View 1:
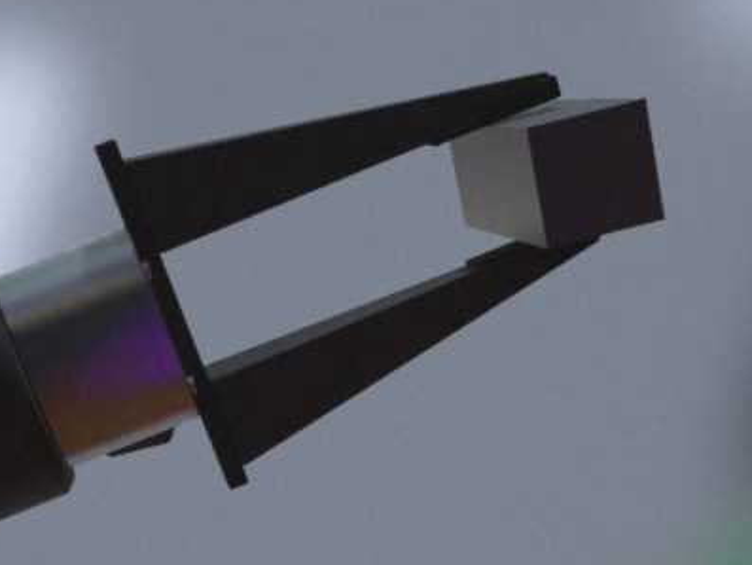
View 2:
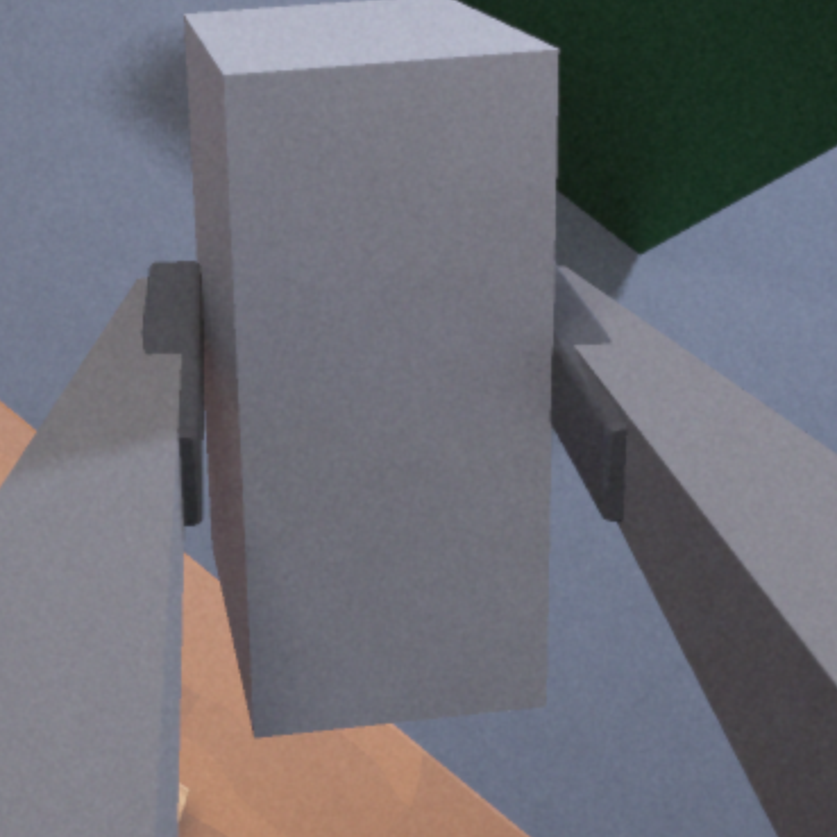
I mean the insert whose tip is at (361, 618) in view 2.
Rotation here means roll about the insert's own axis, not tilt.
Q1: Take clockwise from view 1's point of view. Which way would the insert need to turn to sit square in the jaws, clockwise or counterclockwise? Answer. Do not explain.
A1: counterclockwise
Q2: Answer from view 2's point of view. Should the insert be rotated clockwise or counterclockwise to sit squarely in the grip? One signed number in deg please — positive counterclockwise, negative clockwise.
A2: -8
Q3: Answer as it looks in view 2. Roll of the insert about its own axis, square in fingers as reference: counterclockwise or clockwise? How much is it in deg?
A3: 8° counterclockwise
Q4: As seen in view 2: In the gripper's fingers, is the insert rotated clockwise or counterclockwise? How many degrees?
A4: 8° counterclockwise
